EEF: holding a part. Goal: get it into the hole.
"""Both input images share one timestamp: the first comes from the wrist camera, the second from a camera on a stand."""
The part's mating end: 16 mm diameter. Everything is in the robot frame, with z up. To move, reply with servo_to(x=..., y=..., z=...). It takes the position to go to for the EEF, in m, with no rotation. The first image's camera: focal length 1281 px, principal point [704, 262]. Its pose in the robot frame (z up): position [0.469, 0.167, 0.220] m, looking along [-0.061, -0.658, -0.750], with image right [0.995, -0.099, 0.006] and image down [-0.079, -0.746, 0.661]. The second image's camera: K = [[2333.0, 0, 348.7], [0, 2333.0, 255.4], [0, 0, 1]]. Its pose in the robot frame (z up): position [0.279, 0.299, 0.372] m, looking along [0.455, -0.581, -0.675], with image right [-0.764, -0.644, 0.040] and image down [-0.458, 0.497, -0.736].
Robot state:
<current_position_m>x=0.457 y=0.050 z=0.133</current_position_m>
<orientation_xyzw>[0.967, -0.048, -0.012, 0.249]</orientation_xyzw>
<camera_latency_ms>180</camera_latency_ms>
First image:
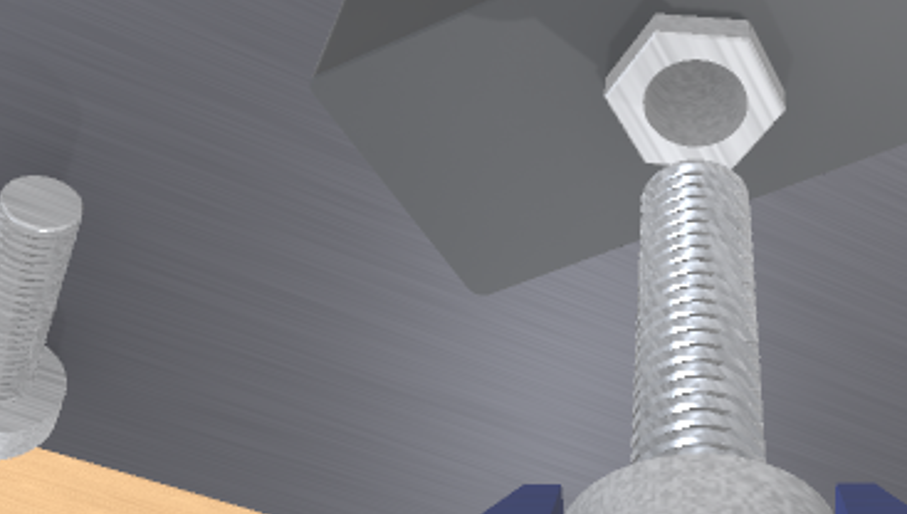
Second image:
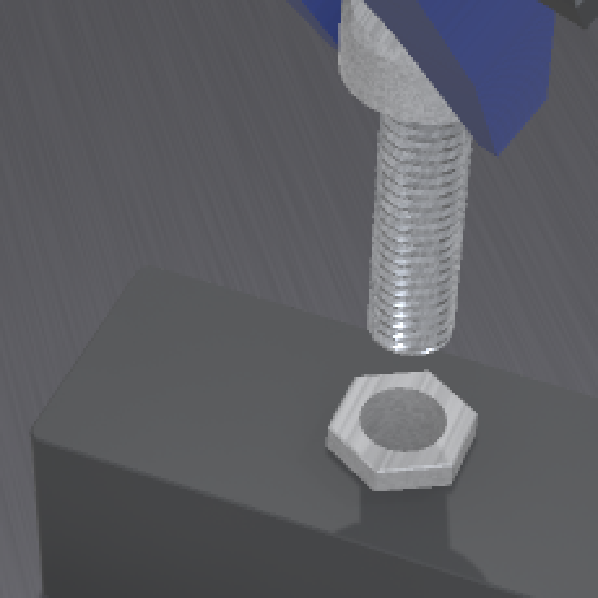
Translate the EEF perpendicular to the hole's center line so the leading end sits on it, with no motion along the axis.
servo_to(x=0.457, y=0.050, z=0.133)
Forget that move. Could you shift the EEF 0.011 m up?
servo_to(x=0.457, y=0.050, z=0.144)
